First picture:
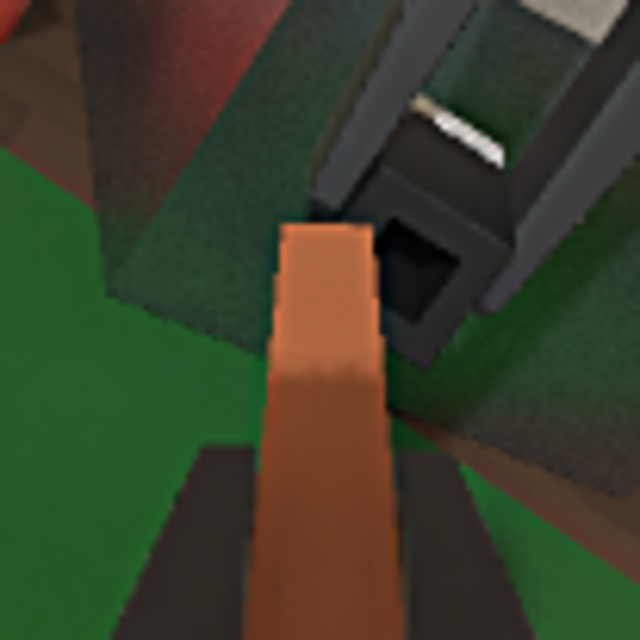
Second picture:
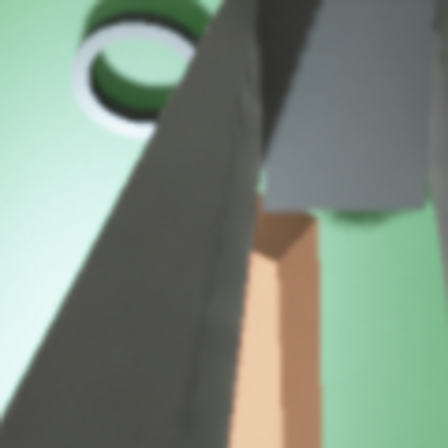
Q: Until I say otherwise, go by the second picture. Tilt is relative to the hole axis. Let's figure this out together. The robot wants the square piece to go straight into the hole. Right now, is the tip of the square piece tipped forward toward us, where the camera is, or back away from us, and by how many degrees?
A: Back away from us, 5 degrees.
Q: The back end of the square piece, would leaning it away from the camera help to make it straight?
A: Yes
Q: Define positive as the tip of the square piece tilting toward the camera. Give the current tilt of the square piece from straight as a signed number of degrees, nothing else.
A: -5
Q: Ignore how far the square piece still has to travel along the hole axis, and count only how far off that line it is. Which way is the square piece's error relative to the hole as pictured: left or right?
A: Left
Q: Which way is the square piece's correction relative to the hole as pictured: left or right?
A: Right
